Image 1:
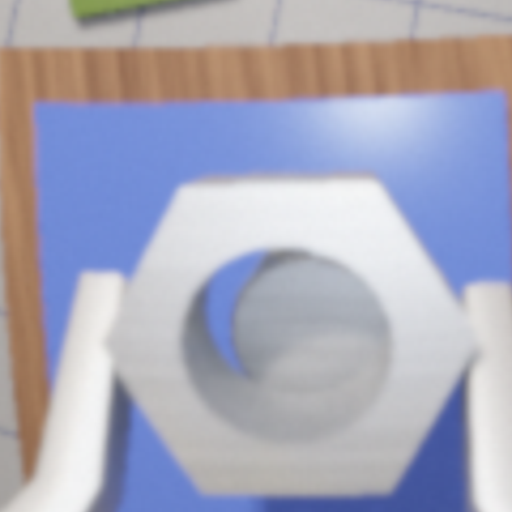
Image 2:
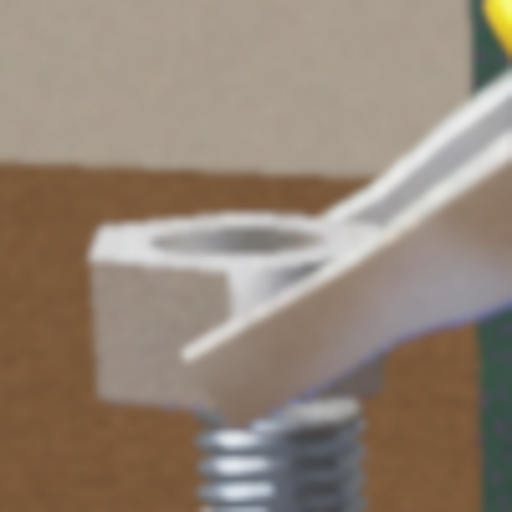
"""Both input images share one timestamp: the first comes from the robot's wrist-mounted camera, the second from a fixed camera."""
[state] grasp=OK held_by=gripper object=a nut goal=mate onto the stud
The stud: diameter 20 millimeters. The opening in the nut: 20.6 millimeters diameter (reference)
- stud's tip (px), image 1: [310, 334]
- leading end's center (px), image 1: [297, 309]
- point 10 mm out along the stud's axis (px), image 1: [304, 357]
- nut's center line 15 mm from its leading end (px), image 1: [287, 342]
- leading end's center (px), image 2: [244, 381]
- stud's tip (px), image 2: [279, 407]
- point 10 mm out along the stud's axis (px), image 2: [277, 325]
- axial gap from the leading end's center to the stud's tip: 3.5 mm
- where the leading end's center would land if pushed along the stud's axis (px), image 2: [246, 409]
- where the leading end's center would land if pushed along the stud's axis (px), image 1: [300, 303]
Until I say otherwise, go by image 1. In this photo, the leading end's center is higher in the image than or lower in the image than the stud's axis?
higher
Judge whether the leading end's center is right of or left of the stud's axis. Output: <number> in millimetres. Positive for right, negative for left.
-1.1
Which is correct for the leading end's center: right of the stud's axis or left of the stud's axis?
left
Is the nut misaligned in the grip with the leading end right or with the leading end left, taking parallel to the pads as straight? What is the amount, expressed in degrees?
left, 0.6°
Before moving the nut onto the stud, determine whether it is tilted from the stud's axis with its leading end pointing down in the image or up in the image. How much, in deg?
down, 0.7°
